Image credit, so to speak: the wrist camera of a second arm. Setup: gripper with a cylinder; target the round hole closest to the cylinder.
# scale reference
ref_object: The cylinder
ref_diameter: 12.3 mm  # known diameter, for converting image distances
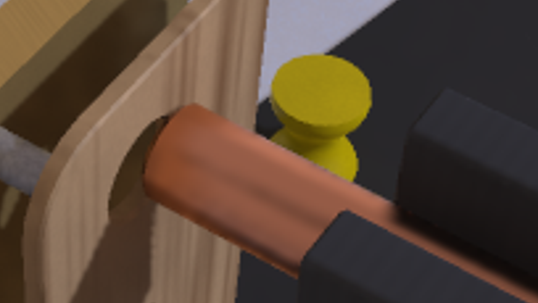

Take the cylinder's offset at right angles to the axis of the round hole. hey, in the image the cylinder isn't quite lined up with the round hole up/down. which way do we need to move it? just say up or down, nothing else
down

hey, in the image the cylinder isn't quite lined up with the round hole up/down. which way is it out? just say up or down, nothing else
up

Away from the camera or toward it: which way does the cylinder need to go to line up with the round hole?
toward

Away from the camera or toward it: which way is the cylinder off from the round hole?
away

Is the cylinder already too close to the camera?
No
